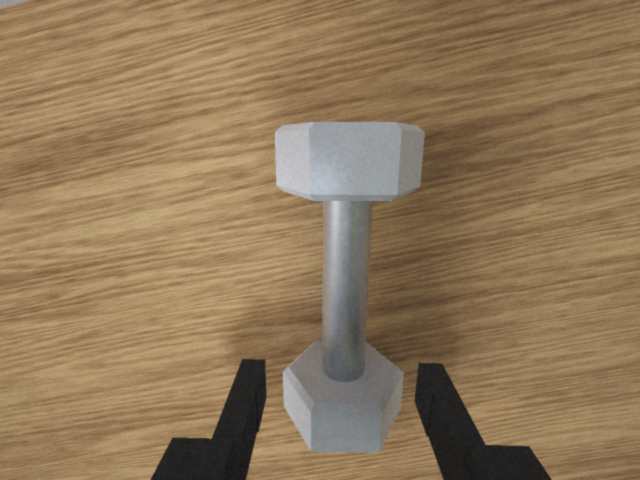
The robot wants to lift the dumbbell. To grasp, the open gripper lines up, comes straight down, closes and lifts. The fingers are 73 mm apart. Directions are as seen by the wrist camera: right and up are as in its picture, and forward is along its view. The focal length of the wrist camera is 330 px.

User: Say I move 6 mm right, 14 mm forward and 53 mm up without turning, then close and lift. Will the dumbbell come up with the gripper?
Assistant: Yes
